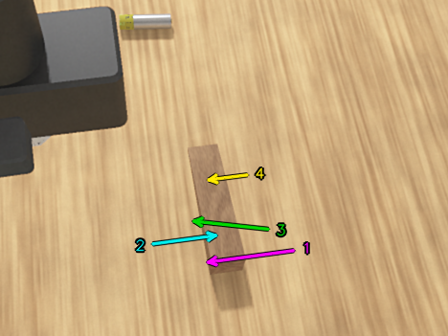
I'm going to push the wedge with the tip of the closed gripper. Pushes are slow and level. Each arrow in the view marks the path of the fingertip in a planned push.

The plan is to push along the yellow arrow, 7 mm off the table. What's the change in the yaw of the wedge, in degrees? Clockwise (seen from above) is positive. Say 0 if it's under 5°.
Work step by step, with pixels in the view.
The push goes from (246, 175) to (209, 179).
In the view, it goes mostly left.
The center of mass is at (217, 219).
The push's line passes above the center of mass.
Pushing left, above the center of mass, turns it counterclockwise.
Answer: -18
